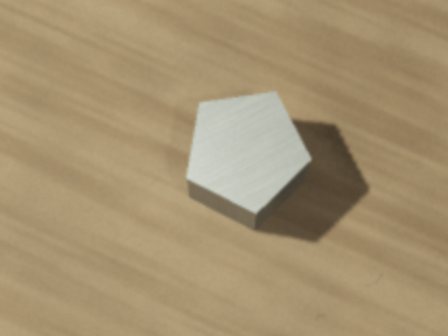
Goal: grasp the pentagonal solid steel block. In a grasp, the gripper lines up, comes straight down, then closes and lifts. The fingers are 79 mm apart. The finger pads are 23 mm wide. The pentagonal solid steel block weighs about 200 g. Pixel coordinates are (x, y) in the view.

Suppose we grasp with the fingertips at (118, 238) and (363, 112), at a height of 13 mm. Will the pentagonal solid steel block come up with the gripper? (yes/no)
yes
